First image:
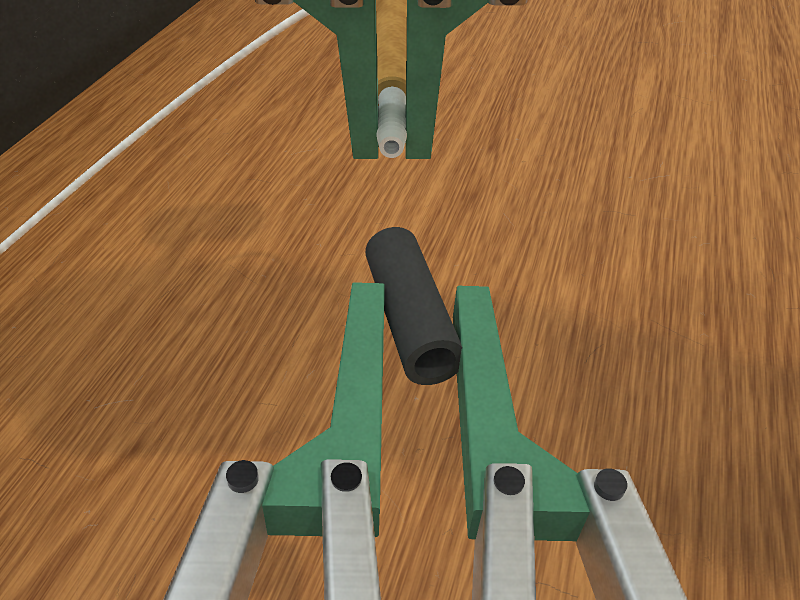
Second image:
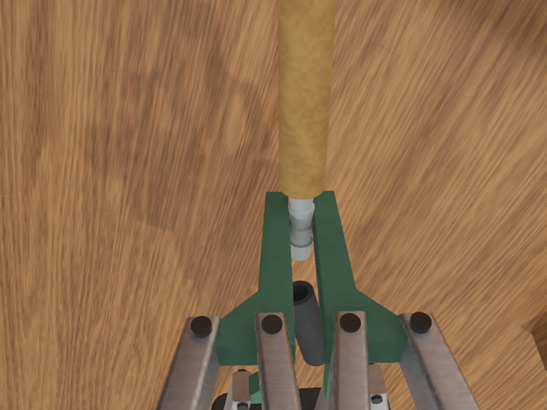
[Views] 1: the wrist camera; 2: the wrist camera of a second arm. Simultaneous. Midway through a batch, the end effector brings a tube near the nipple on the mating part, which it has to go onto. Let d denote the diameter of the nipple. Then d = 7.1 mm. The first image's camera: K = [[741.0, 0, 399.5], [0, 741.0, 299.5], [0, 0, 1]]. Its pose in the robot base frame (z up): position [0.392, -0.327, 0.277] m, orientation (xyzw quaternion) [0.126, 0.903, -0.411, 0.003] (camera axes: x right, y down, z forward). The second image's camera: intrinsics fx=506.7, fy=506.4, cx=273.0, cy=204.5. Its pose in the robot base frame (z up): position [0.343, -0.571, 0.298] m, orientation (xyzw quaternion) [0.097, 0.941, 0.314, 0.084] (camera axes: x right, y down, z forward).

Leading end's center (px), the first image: [391, 248]
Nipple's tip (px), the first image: [391, 147]
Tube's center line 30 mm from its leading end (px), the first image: [428, 347]
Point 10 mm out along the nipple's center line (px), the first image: [391, 170]
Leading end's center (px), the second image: [297, 292]
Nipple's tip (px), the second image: [300, 254]
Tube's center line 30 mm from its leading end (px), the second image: [315, 346]
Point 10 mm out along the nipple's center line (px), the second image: [299, 278]
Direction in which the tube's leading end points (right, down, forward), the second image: [-0.25, -0.77, -0.59]
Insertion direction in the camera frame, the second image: [-0.01, -0.80, -0.60]
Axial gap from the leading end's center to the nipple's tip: 0.0257 m
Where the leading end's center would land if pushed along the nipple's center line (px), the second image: [298, 233]
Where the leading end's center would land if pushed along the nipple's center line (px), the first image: [392, 181]
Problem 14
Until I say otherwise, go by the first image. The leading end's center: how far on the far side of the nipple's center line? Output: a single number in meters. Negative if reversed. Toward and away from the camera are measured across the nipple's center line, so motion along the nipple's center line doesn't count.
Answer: +0.0091
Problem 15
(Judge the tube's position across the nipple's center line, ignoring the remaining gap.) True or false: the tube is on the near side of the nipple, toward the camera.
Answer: False
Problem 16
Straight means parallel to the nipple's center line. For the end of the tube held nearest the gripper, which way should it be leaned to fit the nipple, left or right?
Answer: left
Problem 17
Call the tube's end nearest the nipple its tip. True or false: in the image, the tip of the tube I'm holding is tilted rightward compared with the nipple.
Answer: False
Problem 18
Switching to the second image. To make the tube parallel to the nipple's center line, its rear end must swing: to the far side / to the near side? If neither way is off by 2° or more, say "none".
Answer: none
